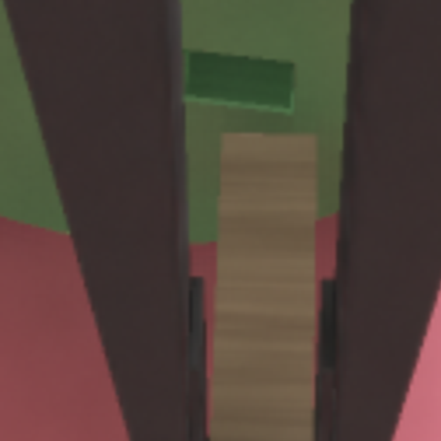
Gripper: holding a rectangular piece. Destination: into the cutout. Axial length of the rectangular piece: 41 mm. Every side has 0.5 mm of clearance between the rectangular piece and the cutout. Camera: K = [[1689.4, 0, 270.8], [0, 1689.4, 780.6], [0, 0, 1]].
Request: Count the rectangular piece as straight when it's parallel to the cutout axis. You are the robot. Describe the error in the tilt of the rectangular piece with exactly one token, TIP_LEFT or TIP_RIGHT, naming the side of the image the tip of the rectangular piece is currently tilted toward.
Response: TIP_LEFT
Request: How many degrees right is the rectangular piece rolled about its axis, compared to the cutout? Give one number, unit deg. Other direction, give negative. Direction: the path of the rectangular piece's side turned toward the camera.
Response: -2
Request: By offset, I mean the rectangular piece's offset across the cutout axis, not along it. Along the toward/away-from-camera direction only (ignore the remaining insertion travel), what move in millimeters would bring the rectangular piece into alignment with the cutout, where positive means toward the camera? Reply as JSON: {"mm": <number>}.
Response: {"mm": 4}
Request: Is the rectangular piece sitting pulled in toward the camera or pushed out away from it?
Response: Pushed out away from the camera, 4 mm.
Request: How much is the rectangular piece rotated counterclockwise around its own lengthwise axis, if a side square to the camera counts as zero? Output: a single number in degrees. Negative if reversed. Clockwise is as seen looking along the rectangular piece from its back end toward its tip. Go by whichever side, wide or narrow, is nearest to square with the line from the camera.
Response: 1
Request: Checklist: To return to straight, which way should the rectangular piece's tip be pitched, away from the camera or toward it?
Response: The tip should be pitched 3° away from the camera.
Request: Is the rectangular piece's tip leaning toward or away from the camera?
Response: It's leaning toward the camera.
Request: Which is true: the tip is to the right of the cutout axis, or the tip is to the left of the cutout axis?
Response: right
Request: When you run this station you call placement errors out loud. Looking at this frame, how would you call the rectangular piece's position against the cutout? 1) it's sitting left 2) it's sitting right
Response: 2
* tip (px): (269, 146)
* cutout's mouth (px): (237, 81)
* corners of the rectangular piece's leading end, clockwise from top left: (227, 133), (311, 134), (310, 158), (228, 157)
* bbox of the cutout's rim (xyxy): [183, 51, 293, 110]
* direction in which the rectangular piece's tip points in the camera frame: [0.02, -0.94, 0.35]
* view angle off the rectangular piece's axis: 49 degrees
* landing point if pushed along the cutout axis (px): (273, 122)
